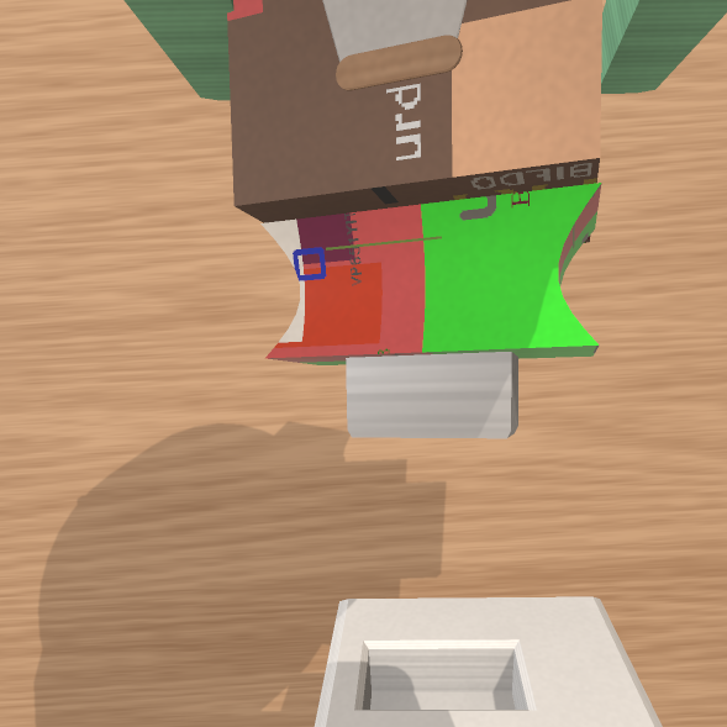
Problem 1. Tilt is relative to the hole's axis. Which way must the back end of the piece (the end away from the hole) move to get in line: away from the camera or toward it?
Toward it
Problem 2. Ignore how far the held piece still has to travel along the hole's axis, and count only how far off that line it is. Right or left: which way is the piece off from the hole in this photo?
It's off to the left.
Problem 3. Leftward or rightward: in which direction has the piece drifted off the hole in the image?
Leftward
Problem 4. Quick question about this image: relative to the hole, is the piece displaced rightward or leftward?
It's displaced leftward.
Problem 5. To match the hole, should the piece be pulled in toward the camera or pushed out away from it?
Pulled in
